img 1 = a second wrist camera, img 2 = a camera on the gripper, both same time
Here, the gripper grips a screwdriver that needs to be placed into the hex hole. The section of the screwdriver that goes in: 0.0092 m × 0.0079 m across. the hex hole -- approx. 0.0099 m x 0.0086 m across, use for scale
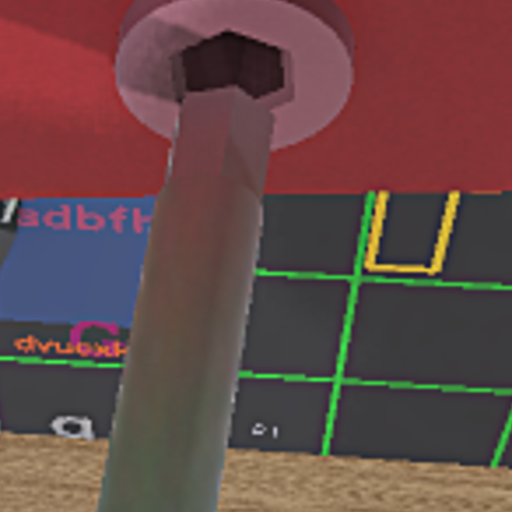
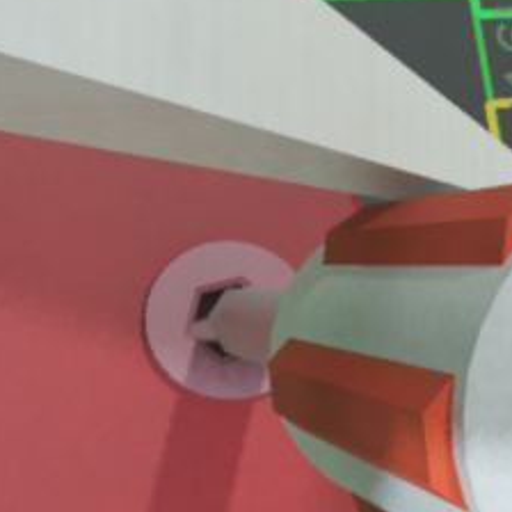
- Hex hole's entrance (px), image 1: [232, 78]
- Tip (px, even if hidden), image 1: [225, 118]
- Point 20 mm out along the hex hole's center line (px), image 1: [212, 279]
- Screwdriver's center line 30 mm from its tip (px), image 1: [173, 413]
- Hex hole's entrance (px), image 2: [232, 320]
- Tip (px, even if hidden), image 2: [244, 320]
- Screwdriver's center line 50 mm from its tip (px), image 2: [326, 337]
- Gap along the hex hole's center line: 3.7 mm
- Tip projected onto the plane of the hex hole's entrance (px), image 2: [238, 321]
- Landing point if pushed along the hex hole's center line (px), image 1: [228, 83]

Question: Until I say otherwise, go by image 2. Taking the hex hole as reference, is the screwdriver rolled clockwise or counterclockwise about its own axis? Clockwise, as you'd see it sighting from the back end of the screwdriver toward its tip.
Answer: Clockwise

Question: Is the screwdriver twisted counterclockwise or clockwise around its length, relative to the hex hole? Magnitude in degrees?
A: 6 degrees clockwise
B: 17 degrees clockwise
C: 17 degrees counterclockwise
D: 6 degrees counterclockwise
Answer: B

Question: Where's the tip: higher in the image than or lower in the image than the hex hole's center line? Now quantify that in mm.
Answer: Lower, 0.2 mm

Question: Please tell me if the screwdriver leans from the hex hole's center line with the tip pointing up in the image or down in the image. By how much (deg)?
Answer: Up, 4 degrees

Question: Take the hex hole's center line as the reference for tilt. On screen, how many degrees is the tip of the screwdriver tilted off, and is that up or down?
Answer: 4°, up
